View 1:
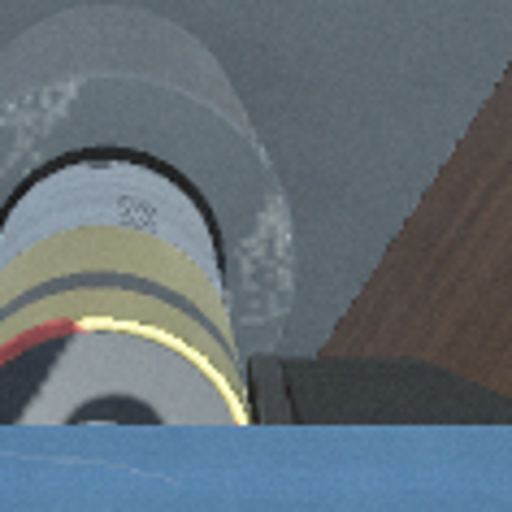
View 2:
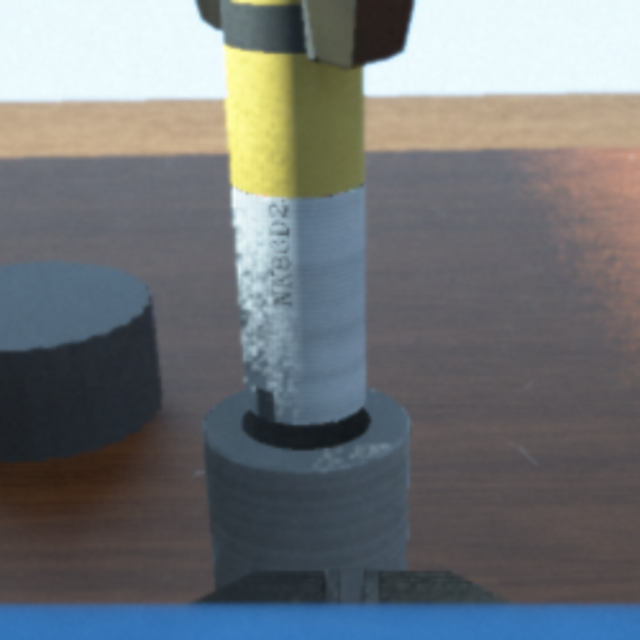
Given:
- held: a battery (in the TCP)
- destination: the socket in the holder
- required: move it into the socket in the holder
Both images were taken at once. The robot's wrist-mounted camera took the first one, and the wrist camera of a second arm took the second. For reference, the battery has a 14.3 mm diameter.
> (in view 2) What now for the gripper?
It's lined up and straight, so guide it straight in.
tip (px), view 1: (105, 269)
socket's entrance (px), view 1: (106, 264)
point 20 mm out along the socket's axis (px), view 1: (106, 326)
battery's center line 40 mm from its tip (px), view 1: (100, 419)
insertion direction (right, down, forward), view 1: [0.00, -0.25, 0.97]
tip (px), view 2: (306, 401)
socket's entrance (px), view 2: (306, 420)
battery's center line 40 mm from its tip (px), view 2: (293, 34)
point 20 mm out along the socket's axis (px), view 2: (301, 256)
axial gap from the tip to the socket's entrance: 2.5 mm
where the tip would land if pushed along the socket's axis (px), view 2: (306, 420)
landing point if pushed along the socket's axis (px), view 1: (105, 262)
